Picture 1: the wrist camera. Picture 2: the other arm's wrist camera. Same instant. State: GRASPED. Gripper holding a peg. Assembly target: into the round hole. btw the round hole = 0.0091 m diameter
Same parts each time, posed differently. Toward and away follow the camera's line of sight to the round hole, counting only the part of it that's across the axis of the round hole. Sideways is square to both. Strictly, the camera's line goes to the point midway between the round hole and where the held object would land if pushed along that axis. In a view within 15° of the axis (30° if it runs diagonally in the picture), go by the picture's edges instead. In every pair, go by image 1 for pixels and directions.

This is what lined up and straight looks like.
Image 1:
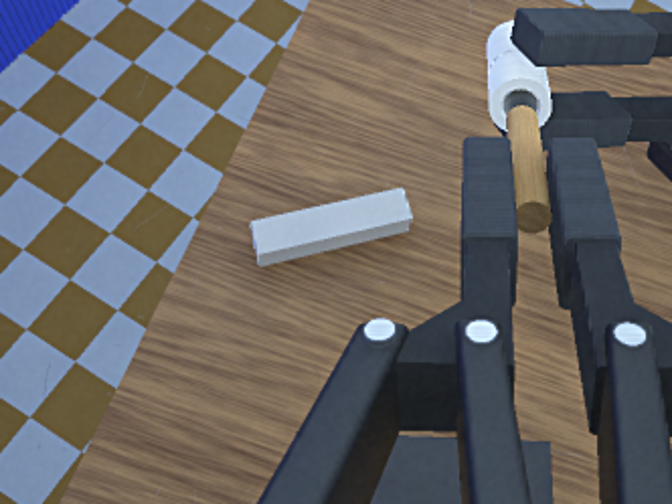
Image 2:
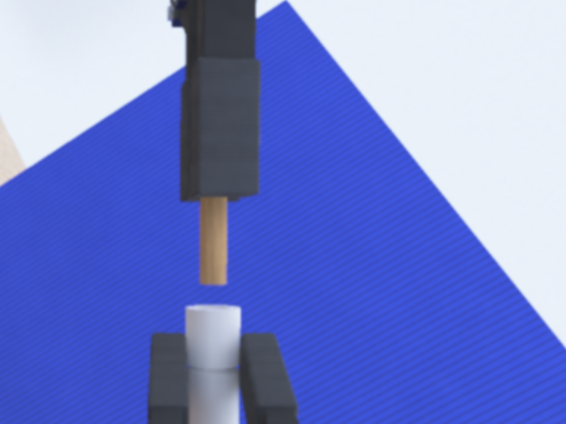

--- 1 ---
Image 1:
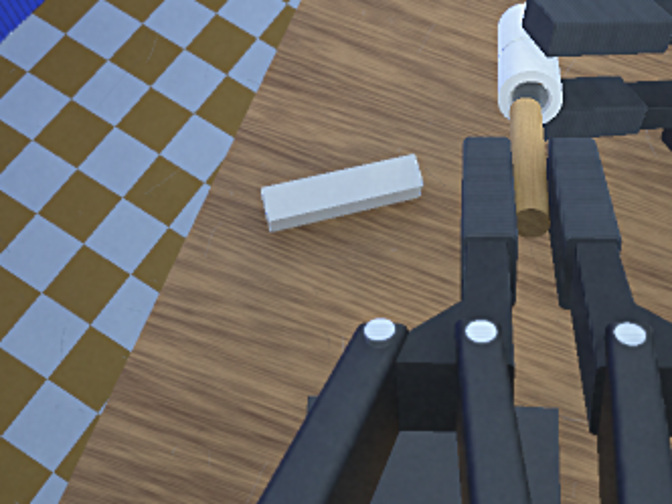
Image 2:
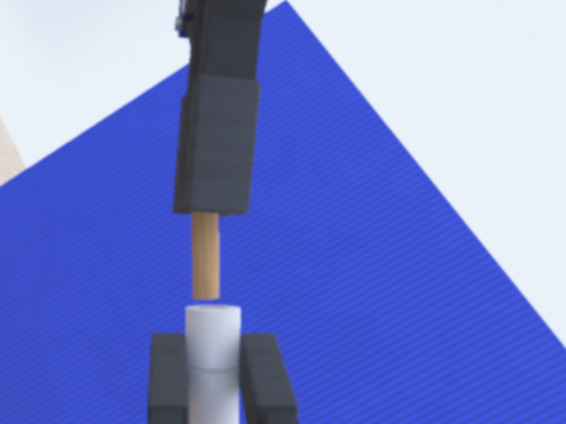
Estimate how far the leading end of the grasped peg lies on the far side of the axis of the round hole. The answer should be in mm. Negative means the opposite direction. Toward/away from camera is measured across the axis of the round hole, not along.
1.8
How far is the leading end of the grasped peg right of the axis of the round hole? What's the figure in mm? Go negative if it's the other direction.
-1.3
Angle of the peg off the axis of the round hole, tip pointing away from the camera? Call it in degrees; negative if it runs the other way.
-1
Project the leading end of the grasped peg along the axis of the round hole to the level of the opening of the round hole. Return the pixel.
(525, 105)

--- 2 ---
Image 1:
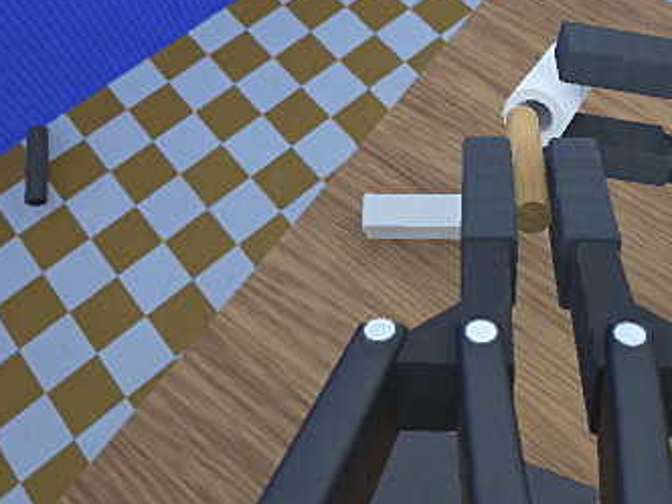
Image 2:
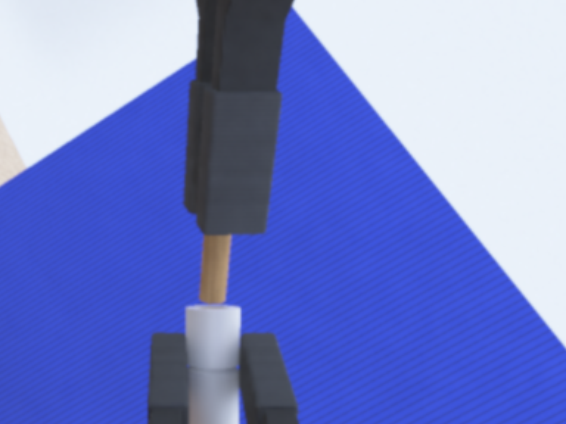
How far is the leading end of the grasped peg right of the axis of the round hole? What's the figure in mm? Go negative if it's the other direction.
-2.2
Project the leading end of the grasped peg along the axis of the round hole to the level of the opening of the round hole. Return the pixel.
(525, 115)

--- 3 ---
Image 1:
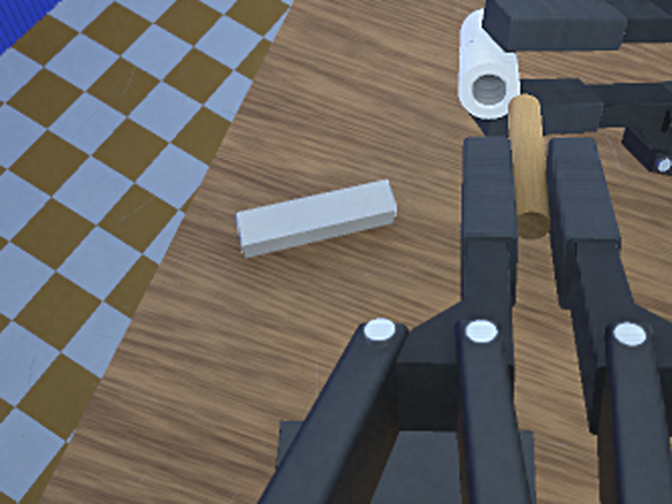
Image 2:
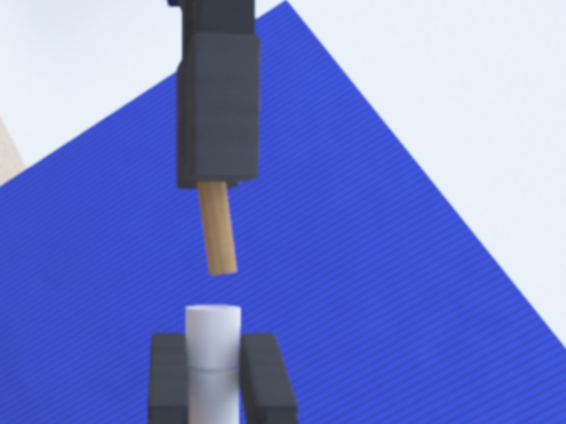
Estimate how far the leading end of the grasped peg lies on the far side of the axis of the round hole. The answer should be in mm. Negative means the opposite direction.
-0.1
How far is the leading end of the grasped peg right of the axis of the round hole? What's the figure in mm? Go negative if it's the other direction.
8.4
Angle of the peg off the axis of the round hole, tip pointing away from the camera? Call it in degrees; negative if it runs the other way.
-8
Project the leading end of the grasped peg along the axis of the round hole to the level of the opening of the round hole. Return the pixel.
(521, 88)
